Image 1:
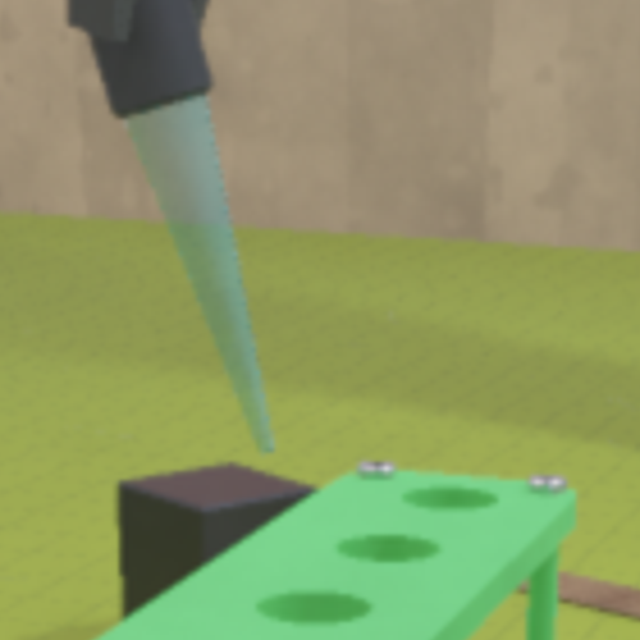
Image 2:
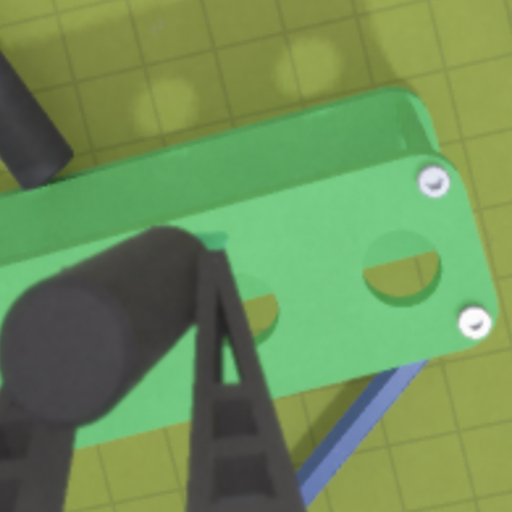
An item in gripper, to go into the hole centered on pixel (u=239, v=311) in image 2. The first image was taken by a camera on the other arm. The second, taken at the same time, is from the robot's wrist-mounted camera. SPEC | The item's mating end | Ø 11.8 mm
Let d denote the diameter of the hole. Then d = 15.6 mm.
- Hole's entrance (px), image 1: (388, 548)
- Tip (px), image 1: (267, 451)
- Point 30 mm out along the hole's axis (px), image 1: (389, 335)
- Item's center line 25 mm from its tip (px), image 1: (216, 278)
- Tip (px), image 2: (222, 237)
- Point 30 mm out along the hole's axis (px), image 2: (234, 390)
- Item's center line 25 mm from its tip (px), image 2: (197, 255)
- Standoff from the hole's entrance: 12 mm
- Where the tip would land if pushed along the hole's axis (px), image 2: (224, 214)
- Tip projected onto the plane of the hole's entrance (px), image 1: (268, 532)
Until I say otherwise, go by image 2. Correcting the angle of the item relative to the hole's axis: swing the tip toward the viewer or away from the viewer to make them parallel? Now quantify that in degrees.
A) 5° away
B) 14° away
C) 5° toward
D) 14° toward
D
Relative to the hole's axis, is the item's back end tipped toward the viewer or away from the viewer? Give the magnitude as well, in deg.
Toward, 14°
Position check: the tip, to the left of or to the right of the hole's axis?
Left
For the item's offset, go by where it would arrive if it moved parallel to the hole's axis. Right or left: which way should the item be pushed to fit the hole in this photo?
It should be pushed to the right.
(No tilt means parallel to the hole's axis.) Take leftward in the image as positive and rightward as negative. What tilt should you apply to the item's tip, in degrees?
8°
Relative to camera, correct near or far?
Far
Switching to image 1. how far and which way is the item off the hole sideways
18 mm left
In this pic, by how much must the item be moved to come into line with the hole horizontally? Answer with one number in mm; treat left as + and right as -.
-18 mm
